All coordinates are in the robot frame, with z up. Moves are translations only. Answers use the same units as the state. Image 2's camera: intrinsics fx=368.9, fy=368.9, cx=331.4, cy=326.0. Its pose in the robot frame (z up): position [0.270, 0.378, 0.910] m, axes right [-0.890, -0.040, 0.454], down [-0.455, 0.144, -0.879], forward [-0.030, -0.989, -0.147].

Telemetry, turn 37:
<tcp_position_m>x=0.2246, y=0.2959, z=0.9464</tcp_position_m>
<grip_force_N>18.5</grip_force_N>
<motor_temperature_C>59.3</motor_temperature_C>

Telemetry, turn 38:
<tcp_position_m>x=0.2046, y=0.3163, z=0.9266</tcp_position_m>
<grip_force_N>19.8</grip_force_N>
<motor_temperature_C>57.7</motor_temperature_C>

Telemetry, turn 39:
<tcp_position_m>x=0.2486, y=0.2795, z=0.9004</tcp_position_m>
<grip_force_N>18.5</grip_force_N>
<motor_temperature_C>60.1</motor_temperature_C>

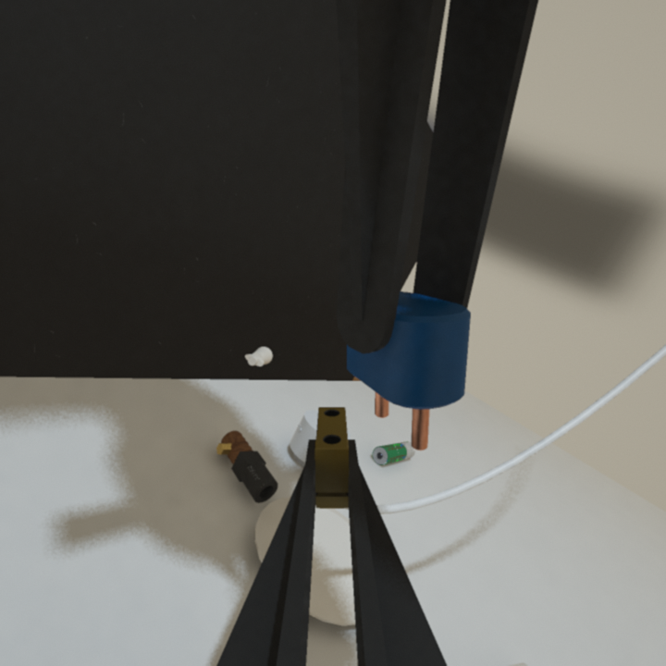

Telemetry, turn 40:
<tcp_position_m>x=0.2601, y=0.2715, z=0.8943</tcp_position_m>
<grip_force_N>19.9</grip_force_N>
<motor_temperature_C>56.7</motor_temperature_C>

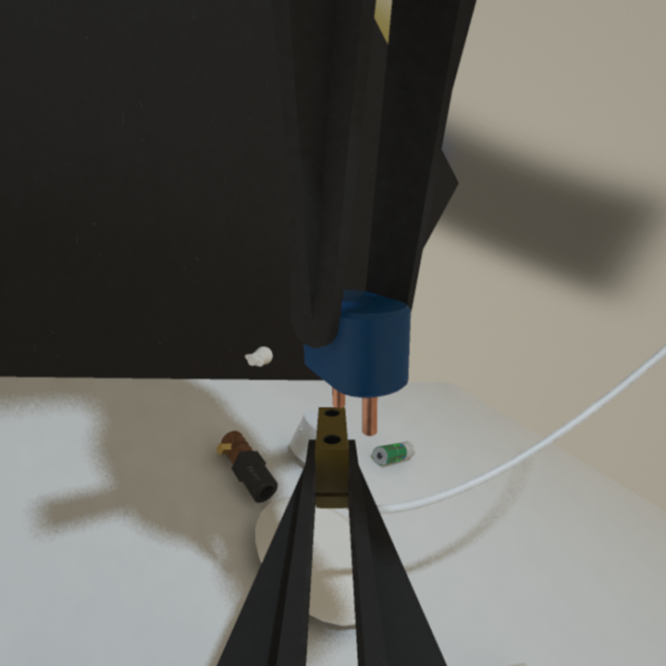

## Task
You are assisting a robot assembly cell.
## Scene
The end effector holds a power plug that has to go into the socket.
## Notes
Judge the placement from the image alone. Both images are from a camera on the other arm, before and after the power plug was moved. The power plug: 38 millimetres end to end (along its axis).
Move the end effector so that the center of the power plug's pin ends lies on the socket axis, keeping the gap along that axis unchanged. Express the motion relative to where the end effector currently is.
x=0.0072, y=-0.0156, z=-0.0020
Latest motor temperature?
56.7 C
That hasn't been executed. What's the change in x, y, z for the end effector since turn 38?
x=0.0555, y=-0.0448, z=-0.0323
